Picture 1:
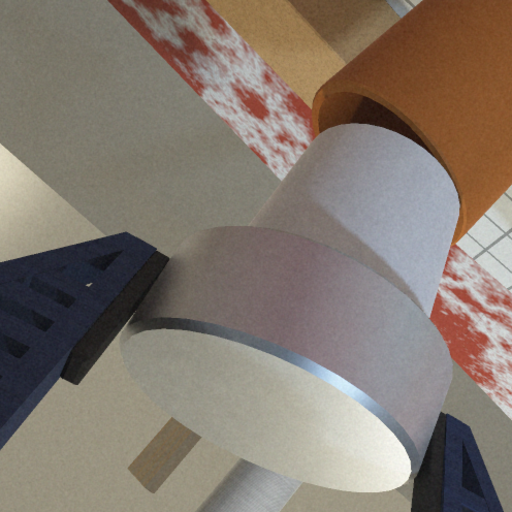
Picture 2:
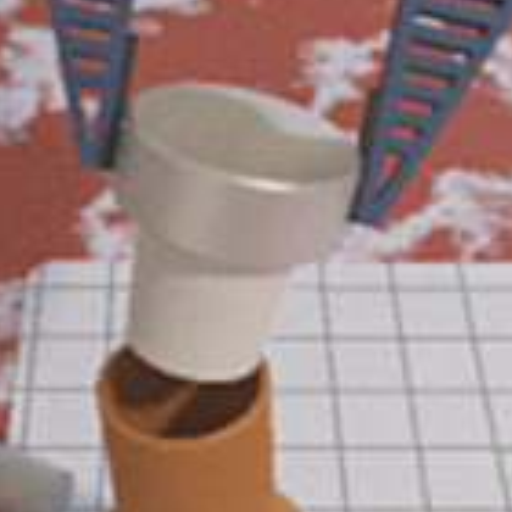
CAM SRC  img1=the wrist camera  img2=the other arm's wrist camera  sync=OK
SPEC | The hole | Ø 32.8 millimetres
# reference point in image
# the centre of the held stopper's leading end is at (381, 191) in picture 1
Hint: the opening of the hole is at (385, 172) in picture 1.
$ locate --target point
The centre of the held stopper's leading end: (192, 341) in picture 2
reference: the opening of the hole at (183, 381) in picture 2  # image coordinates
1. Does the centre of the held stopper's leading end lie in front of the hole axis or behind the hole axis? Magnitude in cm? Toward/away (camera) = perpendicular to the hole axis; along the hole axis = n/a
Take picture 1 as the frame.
in front, 0.56 cm
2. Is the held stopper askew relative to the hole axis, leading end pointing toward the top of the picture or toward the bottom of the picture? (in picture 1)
up
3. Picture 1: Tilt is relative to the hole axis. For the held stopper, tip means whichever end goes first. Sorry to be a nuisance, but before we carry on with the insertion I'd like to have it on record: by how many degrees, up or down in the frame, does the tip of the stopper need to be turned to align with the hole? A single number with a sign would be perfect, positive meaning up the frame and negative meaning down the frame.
-14.8°
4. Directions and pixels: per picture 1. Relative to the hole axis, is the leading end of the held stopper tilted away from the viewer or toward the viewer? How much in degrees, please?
away, 14.1 deg
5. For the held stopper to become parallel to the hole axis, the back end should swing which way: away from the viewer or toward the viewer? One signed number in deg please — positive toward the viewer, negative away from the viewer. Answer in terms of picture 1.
-14.1
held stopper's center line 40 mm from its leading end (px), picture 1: (287, 381)
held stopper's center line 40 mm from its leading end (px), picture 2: (237, 164)
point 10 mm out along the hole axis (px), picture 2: (179, 346)
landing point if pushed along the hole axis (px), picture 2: (194, 362)
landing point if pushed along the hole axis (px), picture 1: (403, 170)
